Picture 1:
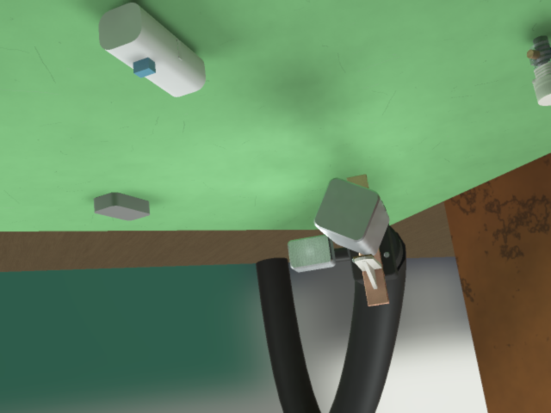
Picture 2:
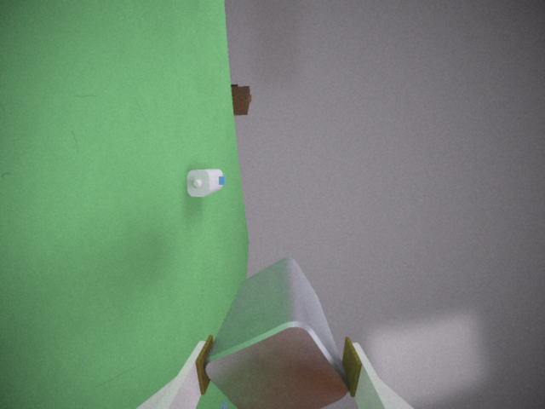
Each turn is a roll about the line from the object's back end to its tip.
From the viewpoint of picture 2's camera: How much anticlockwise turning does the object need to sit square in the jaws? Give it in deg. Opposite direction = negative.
-31.5
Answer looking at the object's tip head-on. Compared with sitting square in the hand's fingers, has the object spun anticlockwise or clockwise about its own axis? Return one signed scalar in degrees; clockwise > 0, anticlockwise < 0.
+31.5
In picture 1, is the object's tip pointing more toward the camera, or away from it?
toward
